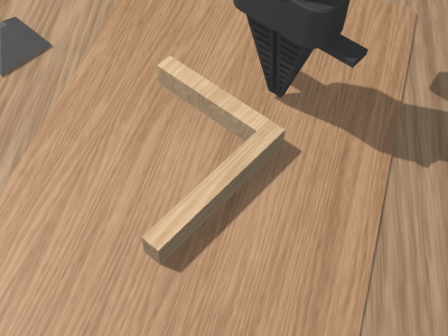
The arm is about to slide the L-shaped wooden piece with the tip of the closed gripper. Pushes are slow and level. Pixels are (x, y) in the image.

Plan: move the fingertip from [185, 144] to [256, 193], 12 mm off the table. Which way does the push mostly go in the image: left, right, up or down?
right

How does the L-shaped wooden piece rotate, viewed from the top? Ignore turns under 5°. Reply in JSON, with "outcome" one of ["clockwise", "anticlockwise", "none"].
{"outcome": "anticlockwise"}
